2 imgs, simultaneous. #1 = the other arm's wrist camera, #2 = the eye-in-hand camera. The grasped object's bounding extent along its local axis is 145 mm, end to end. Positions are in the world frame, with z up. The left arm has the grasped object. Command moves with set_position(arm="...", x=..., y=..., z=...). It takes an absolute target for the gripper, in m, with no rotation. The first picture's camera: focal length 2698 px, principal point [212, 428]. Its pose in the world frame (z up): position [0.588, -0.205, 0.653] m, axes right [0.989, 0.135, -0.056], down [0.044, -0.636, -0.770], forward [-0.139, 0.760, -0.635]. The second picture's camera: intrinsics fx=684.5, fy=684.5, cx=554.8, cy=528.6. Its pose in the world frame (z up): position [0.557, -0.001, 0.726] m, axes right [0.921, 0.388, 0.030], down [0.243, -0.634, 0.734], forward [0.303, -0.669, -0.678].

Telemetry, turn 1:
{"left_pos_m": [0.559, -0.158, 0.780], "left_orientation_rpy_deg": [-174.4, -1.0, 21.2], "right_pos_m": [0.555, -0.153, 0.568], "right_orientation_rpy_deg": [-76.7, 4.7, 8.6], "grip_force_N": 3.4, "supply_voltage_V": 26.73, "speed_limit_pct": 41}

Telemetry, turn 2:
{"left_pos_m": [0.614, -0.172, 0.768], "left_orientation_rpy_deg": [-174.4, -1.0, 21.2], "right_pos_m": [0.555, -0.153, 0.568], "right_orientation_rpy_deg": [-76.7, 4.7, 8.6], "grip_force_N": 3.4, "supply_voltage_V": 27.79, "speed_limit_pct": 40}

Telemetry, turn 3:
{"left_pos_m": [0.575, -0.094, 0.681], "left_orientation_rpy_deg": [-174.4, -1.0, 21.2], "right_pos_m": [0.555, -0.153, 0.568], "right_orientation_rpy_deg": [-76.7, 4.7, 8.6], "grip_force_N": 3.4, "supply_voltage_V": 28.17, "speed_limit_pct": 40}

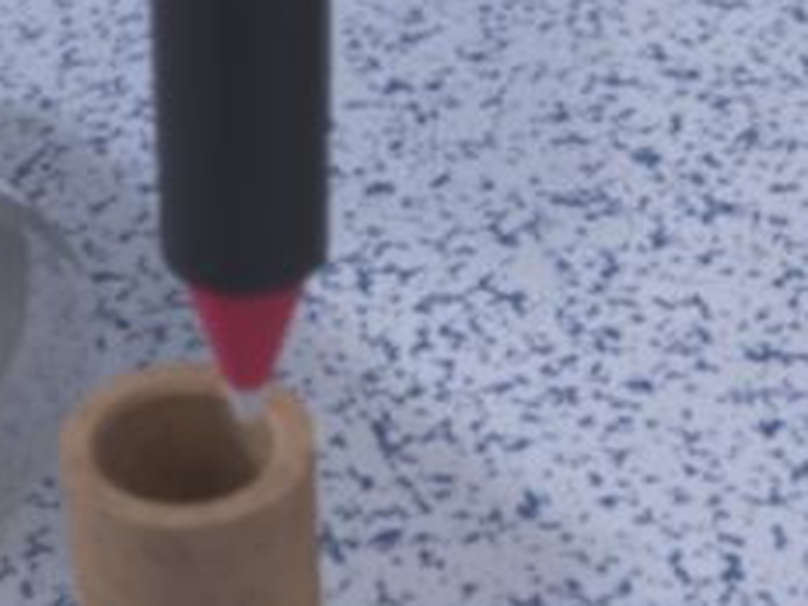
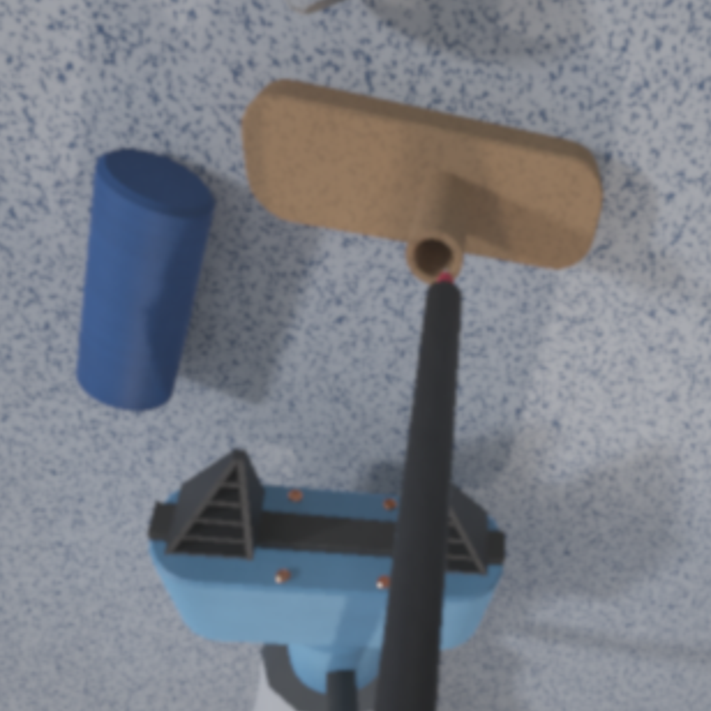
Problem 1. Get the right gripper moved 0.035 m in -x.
set_position(arm="right", x=0.520, y=-0.153, z=0.568)
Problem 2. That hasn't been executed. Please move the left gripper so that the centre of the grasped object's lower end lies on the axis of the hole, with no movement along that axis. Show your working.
Now at [0.575, -0.094, 0.681]
Move by [-0.004, 0.001, 0.000]
x: 0.575 - 0.004 = 0.571
y: -0.094 + 0.001 = -0.093
z: 0.681 + 0.000 = 0.681
Answer: set_position(arm="left", x=0.571, y=-0.093, z=0.681)
